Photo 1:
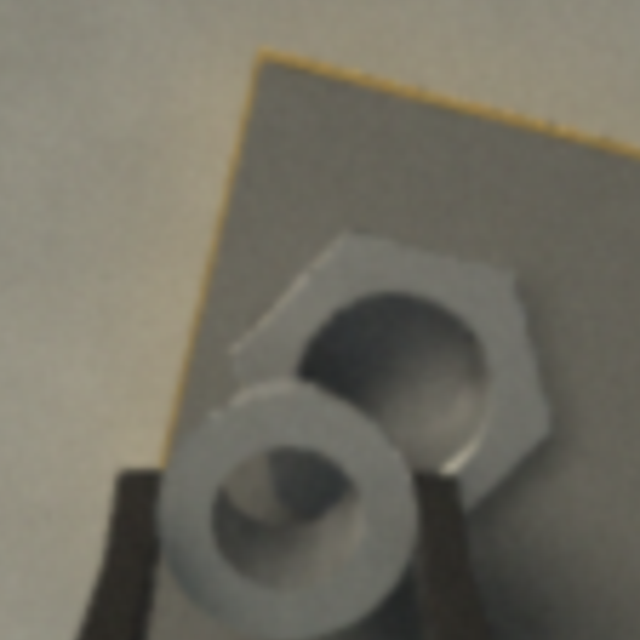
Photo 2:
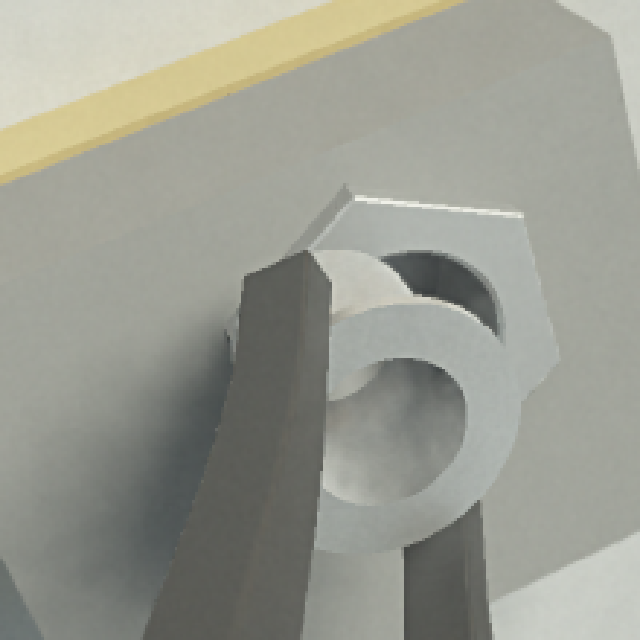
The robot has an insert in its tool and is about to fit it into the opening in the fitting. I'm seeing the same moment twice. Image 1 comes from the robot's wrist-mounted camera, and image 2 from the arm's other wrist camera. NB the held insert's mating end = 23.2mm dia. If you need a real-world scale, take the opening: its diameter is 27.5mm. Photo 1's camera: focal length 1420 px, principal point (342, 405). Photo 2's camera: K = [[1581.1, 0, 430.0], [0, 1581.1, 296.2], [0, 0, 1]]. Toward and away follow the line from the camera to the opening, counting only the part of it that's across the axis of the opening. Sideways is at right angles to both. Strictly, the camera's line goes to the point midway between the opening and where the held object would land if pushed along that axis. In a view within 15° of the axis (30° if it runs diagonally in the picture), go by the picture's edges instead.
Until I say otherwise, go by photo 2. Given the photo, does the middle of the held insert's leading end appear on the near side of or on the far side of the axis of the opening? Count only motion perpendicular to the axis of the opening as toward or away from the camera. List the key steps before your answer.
Photo 2: leading end at (324, 337), opening at (404, 351)
Photo 1: leading end at (286, 462), opening at (393, 392)
Let g be the gap along the axis, d the offset away from photo 2's camera, and s the offset to the right in photo 2
s ≈ -7.1 mm
In photo 2 it looks -7.2 mm out along the axis: 0.56 g + 0.83 d + 0.03 s = -7.2
In photo 1 it looks -16.6 mm across the axis (right is positive): 0.96 d + 0.26 s = -16.6
Solving: g = 10.3 mm, d = -15.4 mm
Answer: Near side
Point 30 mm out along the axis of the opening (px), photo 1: (410, 453)
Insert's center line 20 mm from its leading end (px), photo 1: (287, 511)
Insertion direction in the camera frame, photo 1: [-0.03, -0.26, 0.97]
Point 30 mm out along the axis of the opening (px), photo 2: (492, 467)
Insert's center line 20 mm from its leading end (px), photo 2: (379, 418)
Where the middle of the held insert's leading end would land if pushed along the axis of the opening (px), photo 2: (300, 302)
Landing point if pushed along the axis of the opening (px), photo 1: (286, 441)
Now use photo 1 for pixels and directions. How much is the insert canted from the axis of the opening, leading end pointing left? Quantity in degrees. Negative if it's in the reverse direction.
1
